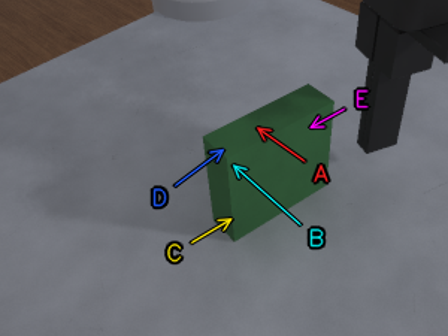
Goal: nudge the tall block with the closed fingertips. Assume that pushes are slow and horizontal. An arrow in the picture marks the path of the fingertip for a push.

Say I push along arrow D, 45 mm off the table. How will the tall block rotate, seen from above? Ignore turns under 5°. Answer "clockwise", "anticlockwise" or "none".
clockwise
